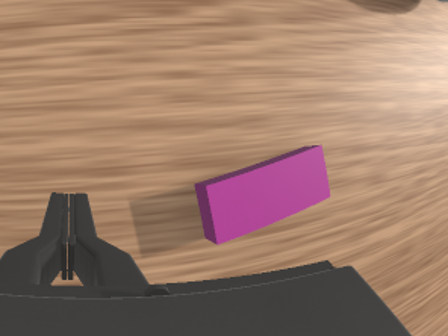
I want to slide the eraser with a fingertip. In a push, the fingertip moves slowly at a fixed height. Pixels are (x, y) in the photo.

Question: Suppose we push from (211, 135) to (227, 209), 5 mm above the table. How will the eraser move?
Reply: It slides, and turns counterclockwise by about 40° (seen from above).
